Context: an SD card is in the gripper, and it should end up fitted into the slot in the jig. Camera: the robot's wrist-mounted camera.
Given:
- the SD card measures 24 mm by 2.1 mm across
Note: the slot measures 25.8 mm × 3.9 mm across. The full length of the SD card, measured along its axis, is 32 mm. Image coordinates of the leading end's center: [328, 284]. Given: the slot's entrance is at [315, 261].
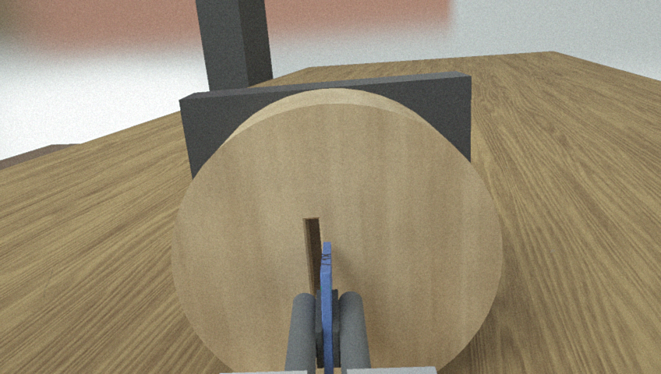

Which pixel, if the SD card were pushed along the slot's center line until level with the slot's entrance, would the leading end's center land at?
[328, 275]
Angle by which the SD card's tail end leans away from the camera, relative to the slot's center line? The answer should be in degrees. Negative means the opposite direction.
-13
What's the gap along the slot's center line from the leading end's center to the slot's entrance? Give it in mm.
4.8 mm
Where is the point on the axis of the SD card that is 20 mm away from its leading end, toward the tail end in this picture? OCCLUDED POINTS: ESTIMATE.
[327, 308]
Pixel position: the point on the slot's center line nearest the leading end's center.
[315, 269]
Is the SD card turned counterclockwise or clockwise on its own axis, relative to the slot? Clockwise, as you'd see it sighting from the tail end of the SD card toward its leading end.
Clockwise
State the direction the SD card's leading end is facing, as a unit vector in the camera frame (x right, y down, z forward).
[0.01, -0.09, 1.00]
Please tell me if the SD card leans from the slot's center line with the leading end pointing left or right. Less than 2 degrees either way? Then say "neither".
neither
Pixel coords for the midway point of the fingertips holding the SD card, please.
[328, 306]
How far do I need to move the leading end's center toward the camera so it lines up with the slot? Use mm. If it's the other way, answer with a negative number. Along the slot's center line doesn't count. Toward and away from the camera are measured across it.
4.4
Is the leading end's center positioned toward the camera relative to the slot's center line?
No
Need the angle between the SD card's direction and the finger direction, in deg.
13
